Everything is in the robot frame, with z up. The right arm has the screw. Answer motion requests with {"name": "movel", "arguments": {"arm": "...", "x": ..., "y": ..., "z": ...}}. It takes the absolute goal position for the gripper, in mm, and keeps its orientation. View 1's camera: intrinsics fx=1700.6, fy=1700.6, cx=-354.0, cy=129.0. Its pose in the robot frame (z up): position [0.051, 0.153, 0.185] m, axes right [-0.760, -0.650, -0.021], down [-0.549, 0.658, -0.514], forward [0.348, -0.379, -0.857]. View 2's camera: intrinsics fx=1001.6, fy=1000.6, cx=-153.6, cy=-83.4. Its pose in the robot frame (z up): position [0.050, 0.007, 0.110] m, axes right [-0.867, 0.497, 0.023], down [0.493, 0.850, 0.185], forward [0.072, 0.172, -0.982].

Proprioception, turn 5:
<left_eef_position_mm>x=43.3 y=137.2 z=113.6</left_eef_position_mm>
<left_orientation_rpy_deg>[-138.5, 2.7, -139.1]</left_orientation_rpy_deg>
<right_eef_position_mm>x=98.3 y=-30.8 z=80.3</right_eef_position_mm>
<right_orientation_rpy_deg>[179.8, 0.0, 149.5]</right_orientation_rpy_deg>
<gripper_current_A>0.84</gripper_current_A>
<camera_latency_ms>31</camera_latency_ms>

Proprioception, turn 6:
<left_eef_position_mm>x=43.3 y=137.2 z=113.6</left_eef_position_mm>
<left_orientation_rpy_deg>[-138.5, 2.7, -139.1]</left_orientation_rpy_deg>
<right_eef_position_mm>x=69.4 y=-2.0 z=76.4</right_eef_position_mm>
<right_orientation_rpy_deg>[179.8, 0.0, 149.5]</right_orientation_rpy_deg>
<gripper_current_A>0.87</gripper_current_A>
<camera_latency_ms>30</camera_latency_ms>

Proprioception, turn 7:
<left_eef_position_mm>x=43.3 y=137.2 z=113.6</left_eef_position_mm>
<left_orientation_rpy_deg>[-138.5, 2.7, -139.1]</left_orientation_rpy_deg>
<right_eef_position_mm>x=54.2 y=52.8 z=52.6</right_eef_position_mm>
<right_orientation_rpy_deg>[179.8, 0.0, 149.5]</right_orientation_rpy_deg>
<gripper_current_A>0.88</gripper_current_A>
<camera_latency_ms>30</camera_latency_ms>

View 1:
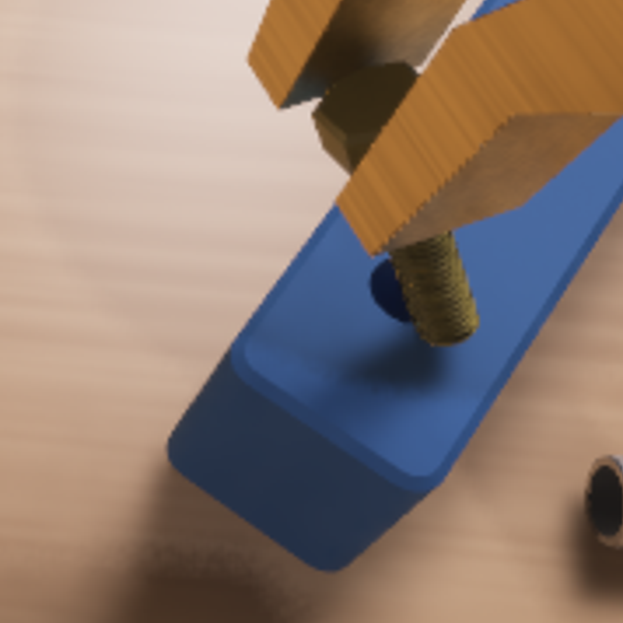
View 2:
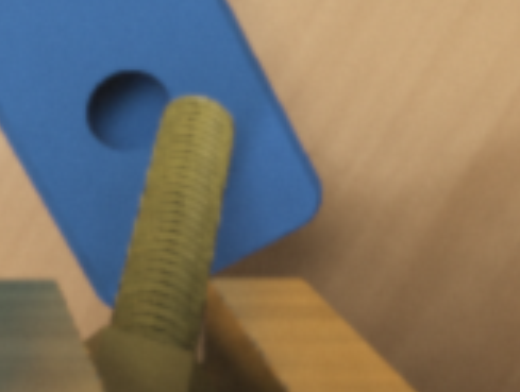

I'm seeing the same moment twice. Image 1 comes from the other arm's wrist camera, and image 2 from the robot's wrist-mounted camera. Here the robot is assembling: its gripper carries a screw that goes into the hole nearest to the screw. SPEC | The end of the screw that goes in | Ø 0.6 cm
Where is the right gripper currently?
x=54.2 y=52.8 z=52.6
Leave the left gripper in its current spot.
{"name": "movel", "arguments": {"arm": "left", "x": 43.3, "y": 137.2, "z": 113.6}}
